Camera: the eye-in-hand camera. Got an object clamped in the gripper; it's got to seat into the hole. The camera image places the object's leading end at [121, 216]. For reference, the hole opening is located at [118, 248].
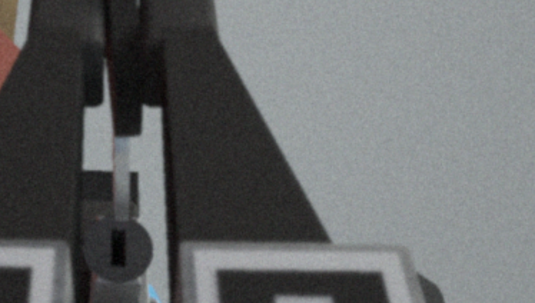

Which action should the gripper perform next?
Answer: Tilt the object's rear end 4 degrees to the right and 4 degrees toward the viewer, pivoting on its tip. Turn it 5 degrees clockwise, as seen from its rear end. Move the object 1.7 mm toward the viewer. Then push it straight in.
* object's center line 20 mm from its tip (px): [120, 144]
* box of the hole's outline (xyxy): [110, 229, 125, 267]
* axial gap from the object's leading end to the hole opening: 8.7 mm
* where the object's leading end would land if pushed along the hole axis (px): [118, 238]
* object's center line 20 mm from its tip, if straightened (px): [129, 154]
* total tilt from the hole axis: 6 degrees
